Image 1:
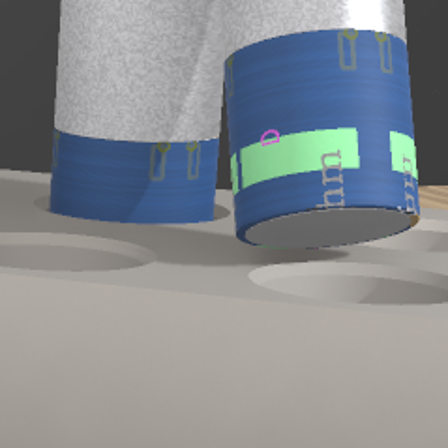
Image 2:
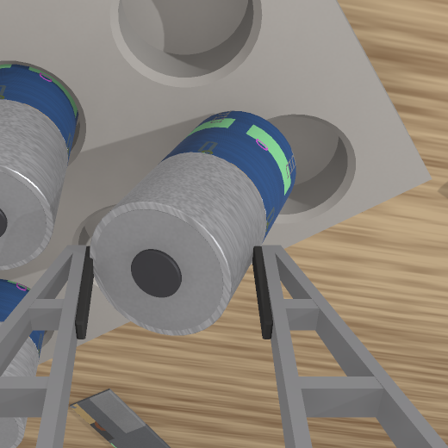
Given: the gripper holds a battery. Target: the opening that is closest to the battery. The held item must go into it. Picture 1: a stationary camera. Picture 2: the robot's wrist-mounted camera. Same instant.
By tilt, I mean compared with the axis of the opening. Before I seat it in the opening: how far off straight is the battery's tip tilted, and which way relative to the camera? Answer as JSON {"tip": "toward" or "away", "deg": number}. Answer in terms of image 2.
{"tip": "away", "deg": 15}
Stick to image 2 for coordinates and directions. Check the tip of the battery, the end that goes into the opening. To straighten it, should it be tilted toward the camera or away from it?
Toward the camera
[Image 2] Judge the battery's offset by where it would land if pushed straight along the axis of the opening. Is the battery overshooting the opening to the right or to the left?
left
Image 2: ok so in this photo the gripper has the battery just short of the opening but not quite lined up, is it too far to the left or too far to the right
too far to the left
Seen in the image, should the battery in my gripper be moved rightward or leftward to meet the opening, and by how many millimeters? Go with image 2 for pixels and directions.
Rightward, 13.8 mm
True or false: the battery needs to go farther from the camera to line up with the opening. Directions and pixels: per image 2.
True
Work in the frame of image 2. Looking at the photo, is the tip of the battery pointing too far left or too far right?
It's pointing too far right.
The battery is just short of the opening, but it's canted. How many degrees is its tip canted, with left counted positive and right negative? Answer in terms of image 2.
-19°
